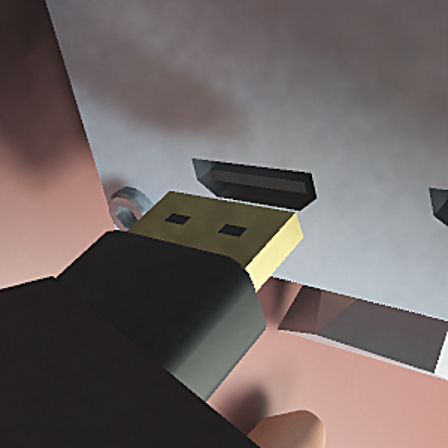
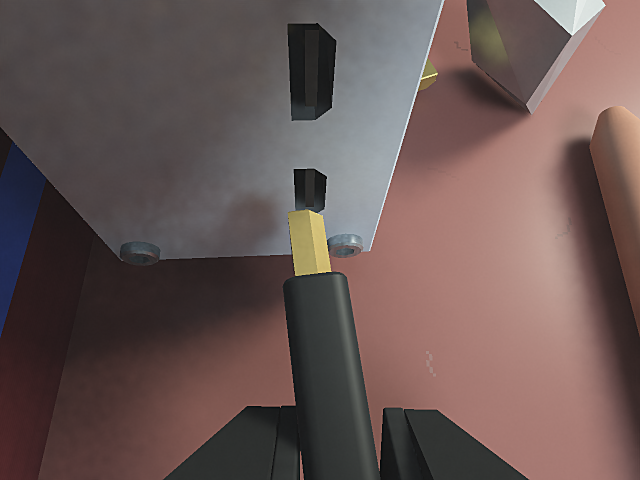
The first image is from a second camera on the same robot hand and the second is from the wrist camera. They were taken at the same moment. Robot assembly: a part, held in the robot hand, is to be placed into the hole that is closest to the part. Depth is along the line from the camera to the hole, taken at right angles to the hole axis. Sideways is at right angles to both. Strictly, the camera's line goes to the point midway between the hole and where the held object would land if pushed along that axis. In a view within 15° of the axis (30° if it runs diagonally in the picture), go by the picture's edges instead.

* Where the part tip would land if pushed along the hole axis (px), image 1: (278, 180)
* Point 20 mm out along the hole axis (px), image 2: (316, 323)
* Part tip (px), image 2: (305, 231)
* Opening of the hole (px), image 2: (310, 194)

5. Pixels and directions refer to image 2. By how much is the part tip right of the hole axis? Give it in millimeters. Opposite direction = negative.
-1

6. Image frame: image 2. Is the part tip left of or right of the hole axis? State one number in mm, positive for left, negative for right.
1
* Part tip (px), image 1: (235, 218)
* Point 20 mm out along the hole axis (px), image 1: (134, 287)
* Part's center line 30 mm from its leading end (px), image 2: (337, 467)
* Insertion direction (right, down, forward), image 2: [-0.05, -0.91, 0.41]
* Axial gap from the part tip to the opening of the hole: 8 mm
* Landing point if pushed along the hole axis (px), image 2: (303, 183)
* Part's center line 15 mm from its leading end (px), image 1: (141, 316)

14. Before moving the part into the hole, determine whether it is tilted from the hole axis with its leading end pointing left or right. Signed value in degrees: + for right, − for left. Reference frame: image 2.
-5

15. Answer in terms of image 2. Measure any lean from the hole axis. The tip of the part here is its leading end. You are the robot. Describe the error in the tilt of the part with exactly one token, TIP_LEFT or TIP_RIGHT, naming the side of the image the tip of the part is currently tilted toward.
TIP_LEFT

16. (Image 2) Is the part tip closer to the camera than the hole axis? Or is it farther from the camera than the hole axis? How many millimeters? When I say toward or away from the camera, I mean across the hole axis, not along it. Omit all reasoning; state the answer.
Closer, 3 mm

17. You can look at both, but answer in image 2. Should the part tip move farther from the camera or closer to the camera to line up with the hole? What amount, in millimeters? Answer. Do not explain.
Farther, 3 mm
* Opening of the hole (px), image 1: (251, 184)

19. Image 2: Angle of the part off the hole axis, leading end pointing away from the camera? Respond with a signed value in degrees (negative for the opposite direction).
-1
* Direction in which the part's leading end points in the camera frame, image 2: [-0.13, -0.91, 0.40]

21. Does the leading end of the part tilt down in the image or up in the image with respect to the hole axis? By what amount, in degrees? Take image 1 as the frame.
Up, 3 degrees

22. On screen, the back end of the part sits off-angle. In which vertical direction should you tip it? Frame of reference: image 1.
Up

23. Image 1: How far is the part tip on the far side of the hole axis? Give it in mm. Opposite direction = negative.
-3

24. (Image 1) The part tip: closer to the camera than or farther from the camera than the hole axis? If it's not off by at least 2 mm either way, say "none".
Closer

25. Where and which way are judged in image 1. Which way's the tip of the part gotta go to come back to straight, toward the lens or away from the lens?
Away

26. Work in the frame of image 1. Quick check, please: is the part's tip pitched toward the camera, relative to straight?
Yes
